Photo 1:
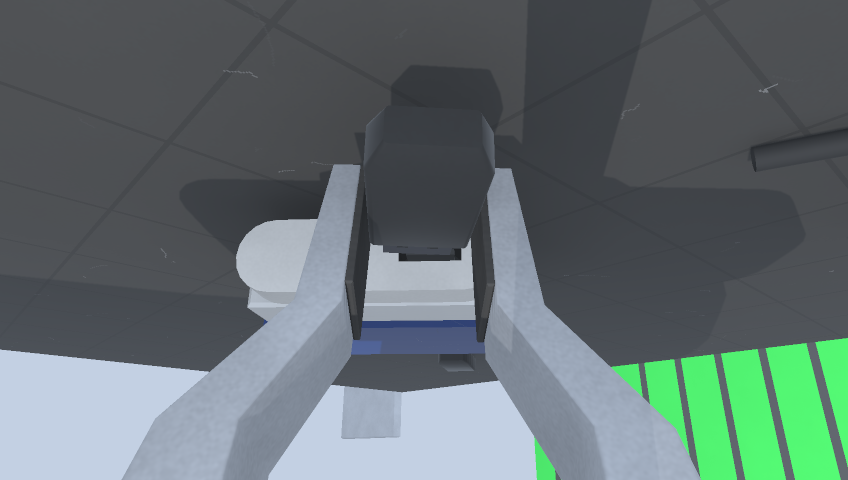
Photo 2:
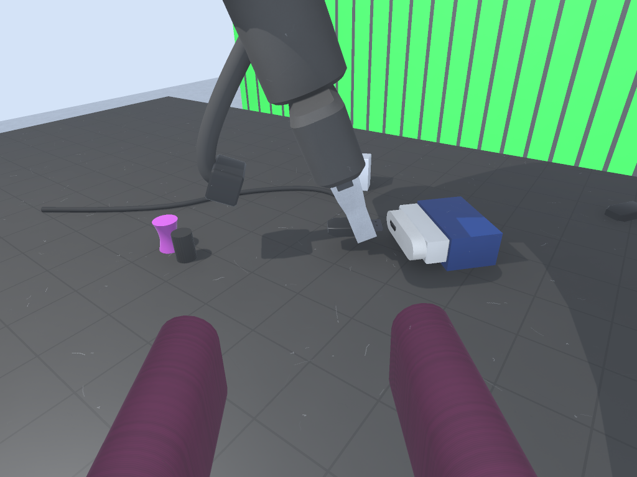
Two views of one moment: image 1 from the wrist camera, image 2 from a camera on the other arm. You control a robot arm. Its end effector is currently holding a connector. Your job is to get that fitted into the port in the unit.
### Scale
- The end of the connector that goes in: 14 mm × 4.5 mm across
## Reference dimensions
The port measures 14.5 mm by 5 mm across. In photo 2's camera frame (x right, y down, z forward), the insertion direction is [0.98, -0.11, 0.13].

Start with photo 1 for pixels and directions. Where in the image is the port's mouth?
(429, 250)

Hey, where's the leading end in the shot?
(416, 244)

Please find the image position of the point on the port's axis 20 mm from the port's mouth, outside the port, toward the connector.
(422, 214)

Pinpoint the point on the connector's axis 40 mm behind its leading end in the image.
(430, 143)

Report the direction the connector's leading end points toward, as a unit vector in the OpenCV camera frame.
[-0.07, 0.37, 0.93]

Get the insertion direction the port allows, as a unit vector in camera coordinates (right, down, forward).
[0.07, 0.37, 0.93]

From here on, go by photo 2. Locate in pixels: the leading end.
(381, 225)

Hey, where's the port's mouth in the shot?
(392, 225)

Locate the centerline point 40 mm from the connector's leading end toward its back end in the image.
(332, 227)

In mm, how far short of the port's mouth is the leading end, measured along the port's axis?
10.8 mm

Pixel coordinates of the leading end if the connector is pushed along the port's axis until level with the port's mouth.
(393, 224)

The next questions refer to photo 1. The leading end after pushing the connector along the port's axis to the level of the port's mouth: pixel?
(420, 261)

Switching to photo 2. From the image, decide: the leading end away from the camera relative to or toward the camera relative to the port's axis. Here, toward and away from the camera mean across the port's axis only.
toward

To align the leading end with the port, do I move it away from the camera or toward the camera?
away

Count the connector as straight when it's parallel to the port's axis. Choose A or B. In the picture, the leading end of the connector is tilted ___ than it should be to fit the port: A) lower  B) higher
A

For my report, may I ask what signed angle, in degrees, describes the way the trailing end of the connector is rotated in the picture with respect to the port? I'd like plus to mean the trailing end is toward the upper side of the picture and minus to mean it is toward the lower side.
+4°

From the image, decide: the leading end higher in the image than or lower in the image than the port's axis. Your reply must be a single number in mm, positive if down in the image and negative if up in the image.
-1.2

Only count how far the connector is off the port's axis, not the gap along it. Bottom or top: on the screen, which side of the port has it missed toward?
top

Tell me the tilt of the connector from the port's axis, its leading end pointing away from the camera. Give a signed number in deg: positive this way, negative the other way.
-7

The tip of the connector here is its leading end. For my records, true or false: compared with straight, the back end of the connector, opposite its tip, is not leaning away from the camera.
False

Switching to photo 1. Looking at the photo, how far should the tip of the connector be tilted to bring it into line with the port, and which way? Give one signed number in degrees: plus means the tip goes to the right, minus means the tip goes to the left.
8°

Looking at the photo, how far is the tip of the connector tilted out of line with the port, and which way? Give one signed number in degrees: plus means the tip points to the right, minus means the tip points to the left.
-8°
